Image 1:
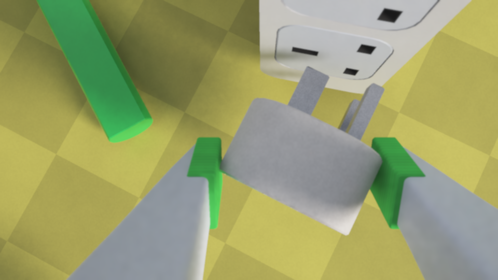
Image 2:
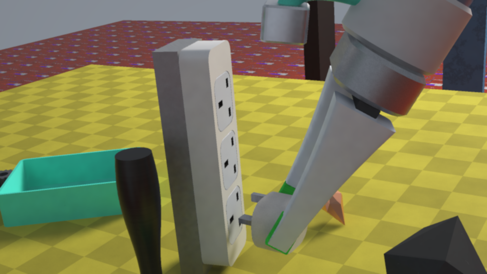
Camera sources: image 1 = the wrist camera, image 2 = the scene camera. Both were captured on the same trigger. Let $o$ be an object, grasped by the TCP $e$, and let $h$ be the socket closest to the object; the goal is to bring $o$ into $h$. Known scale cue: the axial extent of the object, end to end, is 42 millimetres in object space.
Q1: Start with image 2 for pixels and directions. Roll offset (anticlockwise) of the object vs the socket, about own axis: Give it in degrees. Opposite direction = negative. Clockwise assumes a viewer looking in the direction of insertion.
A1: -2

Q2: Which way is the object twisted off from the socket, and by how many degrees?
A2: Clockwise, 2°

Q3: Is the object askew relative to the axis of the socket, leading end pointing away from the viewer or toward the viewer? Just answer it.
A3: away

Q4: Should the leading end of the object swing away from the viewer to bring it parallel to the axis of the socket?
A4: no

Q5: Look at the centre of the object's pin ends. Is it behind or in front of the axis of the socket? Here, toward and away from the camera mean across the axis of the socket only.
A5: behind

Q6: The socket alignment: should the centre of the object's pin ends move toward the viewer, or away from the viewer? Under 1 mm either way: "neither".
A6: toward
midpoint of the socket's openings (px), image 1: (328, 55)
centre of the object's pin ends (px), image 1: (339, 82)
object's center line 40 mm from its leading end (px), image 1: (283, 195)
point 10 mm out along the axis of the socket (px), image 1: (322, 85)
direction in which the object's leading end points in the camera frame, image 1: [0.45, -0.89, 0.10]
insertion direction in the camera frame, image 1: [0.20, -0.97, 0.13]
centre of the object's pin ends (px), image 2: (246, 214)
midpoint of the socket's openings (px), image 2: (234, 214)
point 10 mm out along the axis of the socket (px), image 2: (247, 215)
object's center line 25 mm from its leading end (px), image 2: (274, 220)
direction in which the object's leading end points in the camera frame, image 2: [-0.84, -0.13, 0.52]
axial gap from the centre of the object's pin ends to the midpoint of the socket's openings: 7 mm
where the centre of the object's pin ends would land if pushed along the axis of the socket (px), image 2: (237, 213)
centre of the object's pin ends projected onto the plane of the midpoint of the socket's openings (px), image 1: (343, 60)
